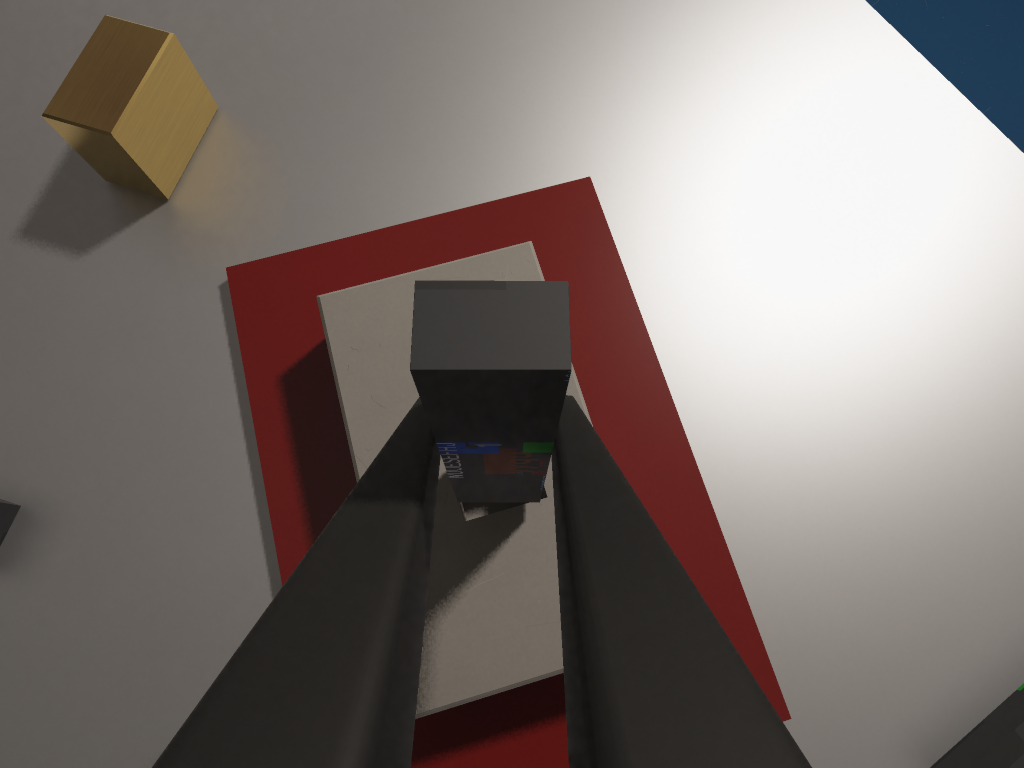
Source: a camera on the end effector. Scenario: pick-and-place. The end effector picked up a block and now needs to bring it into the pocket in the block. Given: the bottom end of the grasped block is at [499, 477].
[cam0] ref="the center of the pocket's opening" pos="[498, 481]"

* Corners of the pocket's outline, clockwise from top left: [449, 466], [531, 443], [547, 497], [464, 521]
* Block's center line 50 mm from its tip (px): [494, 390]
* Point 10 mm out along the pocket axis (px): [497, 473]
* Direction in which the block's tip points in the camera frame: [0.00, 0.36, 0.93]
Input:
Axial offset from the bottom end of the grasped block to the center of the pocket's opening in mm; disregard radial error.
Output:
Hard to tell from nearly end-on: roughly 0 to 14 mm. A look from the side would help.
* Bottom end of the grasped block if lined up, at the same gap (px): [497, 478]
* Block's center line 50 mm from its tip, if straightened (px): [492, 414]
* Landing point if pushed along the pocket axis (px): [499, 480]
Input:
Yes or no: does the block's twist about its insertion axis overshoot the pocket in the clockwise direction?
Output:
Yes
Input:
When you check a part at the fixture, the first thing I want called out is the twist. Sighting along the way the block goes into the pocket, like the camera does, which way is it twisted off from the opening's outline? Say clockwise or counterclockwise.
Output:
clockwise
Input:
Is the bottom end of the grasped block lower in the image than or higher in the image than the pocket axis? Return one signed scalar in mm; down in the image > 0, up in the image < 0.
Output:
-0.3
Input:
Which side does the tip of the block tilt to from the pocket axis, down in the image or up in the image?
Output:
Down
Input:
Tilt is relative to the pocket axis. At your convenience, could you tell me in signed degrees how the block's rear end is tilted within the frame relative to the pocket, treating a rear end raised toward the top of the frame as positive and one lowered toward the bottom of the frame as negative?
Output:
+4°
